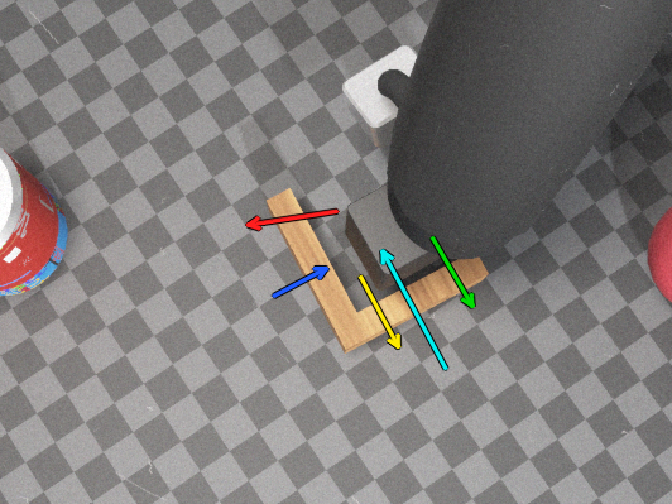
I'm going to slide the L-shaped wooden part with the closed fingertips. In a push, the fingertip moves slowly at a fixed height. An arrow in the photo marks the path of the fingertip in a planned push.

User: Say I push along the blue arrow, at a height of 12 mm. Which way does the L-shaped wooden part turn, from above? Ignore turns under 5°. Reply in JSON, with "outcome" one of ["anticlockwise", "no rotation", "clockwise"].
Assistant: {"outcome": "clockwise"}
